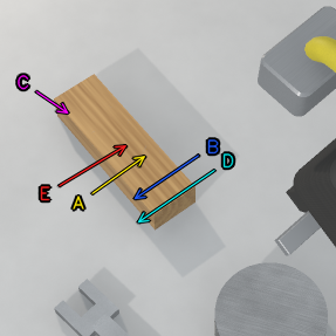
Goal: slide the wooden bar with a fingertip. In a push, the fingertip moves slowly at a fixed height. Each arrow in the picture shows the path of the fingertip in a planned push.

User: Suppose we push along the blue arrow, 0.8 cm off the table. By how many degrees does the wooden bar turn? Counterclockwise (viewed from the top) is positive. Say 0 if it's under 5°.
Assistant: -32
